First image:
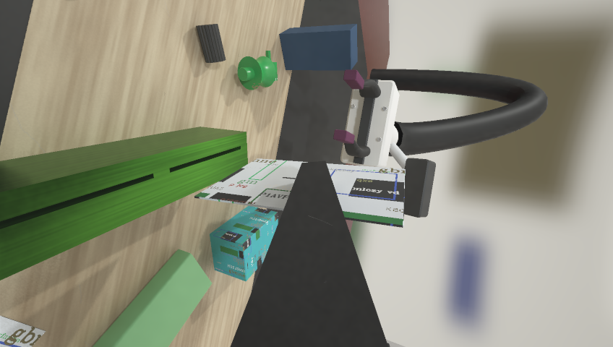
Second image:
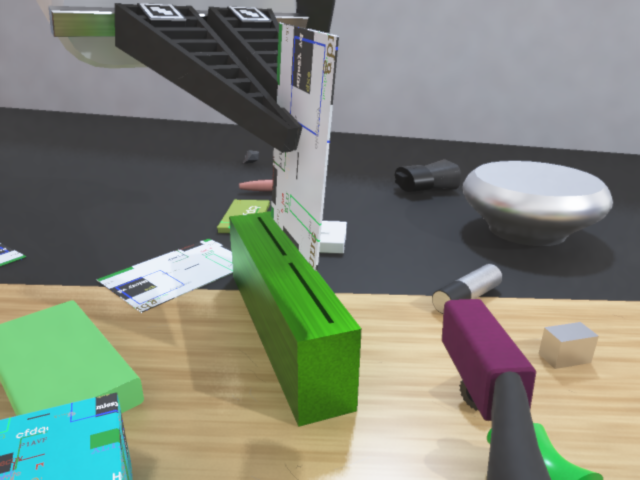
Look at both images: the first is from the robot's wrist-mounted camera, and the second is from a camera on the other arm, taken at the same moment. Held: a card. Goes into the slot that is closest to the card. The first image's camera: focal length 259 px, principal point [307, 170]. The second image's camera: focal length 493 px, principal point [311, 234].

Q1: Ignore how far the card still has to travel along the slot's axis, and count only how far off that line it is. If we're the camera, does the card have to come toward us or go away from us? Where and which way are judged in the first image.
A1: away from us
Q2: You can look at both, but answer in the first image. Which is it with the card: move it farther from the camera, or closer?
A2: Move it farther from the camera, 5.9 mm.
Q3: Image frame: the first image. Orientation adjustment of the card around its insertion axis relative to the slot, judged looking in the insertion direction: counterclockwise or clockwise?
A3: clockwise
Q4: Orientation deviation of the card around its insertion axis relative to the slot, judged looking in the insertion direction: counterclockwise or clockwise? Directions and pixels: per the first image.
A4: counterclockwise
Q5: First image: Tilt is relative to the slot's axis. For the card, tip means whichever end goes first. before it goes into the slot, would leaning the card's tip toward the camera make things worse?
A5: yes
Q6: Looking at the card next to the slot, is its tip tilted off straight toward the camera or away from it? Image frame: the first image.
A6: Its tip is tilted off toward the camera.
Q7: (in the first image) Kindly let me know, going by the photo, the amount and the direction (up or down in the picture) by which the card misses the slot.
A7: Down, 7.7 mm
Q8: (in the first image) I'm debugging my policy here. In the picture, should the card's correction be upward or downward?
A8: Upward
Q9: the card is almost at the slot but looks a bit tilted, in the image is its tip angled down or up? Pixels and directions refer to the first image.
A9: its tip is angled down.
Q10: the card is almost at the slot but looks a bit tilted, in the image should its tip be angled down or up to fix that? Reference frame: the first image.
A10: its tip should be angled up.
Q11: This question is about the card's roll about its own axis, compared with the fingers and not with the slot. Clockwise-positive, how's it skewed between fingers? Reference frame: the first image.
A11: +13°
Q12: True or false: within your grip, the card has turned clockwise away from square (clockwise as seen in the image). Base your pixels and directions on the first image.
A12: True
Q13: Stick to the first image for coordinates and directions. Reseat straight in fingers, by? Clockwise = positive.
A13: -13°
